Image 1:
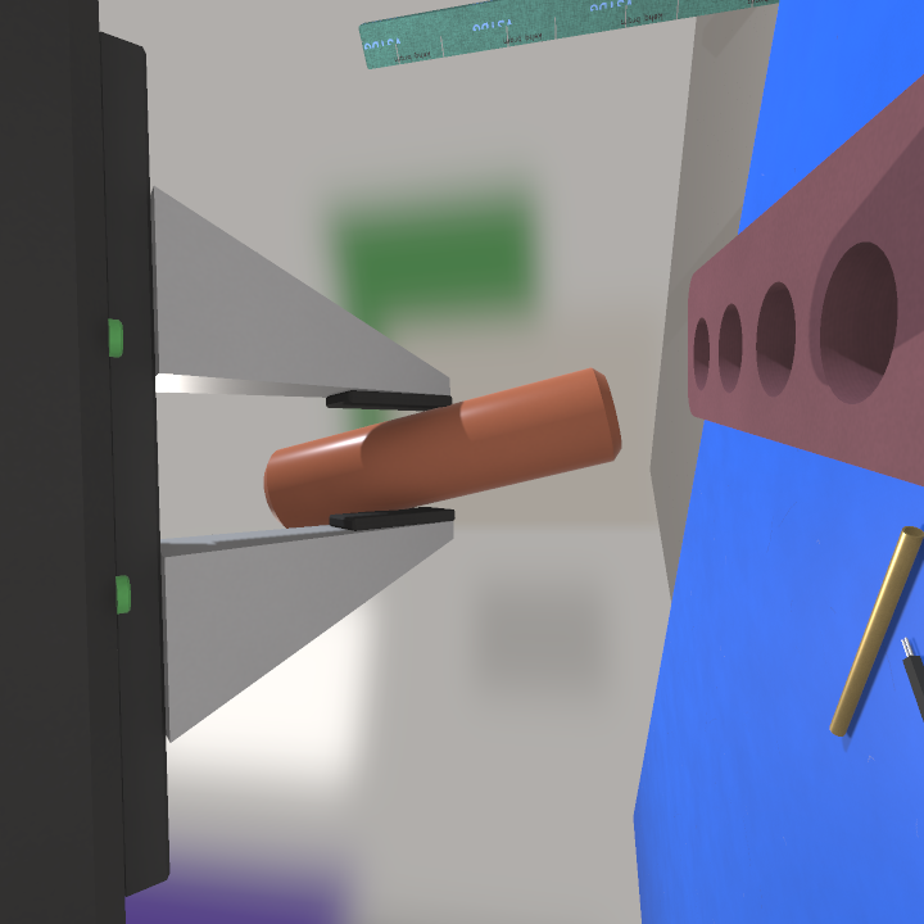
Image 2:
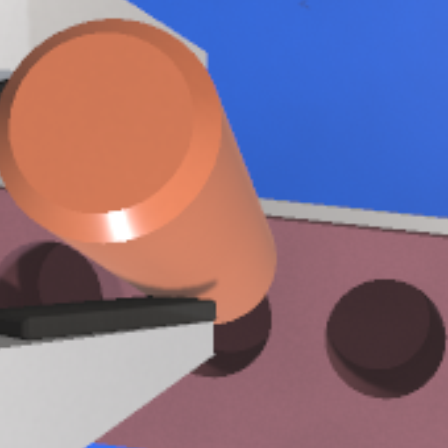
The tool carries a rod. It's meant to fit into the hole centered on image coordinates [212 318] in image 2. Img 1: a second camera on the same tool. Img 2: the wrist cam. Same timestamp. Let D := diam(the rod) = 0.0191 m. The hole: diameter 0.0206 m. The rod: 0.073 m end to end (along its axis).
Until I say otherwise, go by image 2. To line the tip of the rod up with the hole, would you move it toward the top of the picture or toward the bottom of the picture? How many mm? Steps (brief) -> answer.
Tip at (212, 260), hole at (212, 318)
Gap along the axis ≈ 28.7 mm
Pushed straight in, it lands at (231, 251)
Its miss has a component of 67.1 px toward the top of the picture
Scale that way ≈ 5.74 px/mm
Offset = 67.1 / 5.74 = 11.7 mm
Answer: down, 11.7 mm
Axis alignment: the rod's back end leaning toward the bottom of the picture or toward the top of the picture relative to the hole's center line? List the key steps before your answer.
Tip at (212, 260)
50 mm back along its center line: (151, 184)
If it were straight, that would be at (155, 288)
The difference has a component of 102.9 px toward the top of the picture
At about 9.93 px/mm, that's 102.9 / 9.93 = 10.4 mm
Its back end leans asin(10.4 / 50) = 12° that way, so its tip points toward the bottom of the picture
Answer: up
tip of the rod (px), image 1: (612, 411)
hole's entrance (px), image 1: (774, 340)
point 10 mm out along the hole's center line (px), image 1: (715, 344)
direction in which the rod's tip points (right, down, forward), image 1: [0.96, -0.23, -0.18]
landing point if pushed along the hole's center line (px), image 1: (768, 405)
